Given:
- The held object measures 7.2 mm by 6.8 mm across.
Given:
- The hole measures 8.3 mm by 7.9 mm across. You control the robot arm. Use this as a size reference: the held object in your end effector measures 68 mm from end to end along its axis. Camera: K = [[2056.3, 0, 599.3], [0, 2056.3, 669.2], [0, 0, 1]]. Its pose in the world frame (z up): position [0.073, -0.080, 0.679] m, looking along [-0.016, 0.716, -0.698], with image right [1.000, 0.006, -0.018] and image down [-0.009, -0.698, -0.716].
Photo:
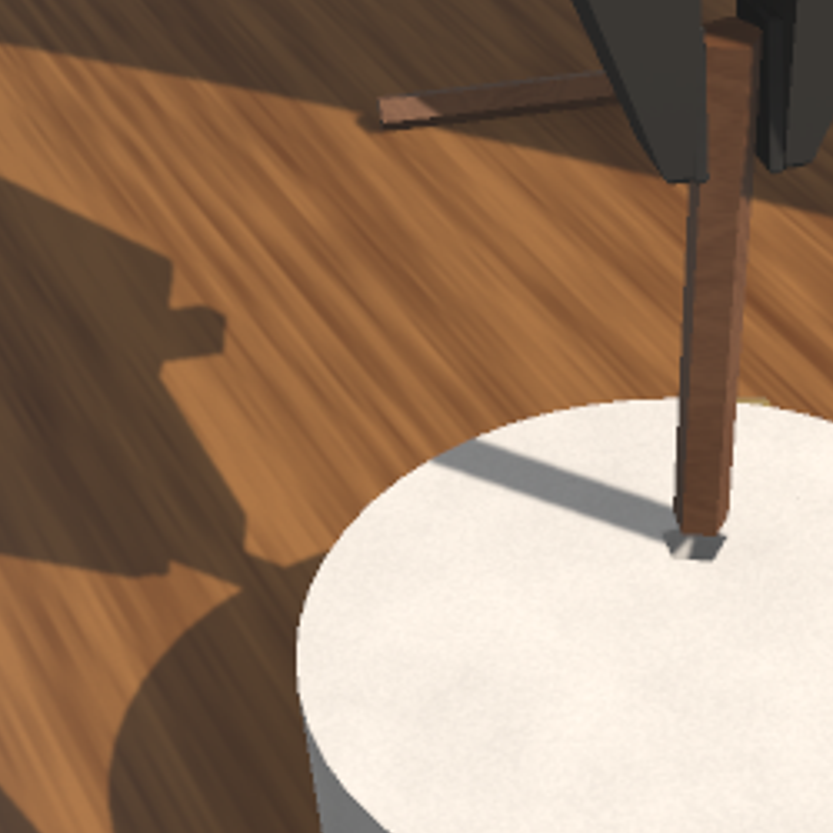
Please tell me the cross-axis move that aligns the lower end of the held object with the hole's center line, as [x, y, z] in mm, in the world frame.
[-0.9, -1.1, 0.0]

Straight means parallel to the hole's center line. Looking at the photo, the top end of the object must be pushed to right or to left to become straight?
left

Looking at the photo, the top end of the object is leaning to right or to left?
right

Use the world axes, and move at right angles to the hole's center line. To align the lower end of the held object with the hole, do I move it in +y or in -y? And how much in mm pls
-y, 1.1 mm

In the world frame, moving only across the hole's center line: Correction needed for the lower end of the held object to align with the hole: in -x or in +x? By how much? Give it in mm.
-x, 0.9 mm

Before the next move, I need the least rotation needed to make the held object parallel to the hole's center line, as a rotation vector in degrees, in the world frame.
[-2, -2, 0]

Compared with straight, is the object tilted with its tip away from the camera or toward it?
It's tilted with its tip away from the camera.

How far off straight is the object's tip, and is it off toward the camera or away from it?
2°, away from the camera

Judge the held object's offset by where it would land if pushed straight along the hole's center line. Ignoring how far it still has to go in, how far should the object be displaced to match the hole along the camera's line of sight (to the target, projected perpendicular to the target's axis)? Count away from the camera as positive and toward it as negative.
-1.2 mm

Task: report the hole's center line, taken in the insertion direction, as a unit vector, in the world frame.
[0.00, 0.00, -1.00]
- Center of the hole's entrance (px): (693, 541)
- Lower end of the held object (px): (700, 519)
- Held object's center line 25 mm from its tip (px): (709, 363)
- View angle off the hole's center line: 49°
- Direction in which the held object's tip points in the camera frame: [-0.01, 0.70, 0.72]
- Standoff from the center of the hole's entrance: 2.7 mm
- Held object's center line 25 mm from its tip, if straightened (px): (703, 359)
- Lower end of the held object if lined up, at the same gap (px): (693, 525)
